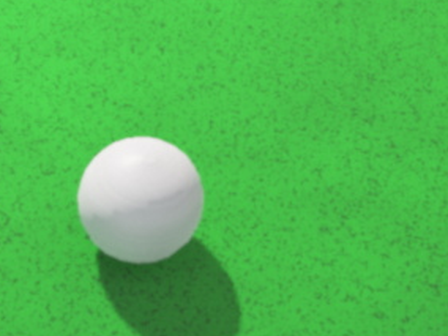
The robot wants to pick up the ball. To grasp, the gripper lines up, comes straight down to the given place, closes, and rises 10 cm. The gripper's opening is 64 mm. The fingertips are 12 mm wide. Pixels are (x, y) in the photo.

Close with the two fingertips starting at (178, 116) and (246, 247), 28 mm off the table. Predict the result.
A finger catches its edge, and pushes it aside.
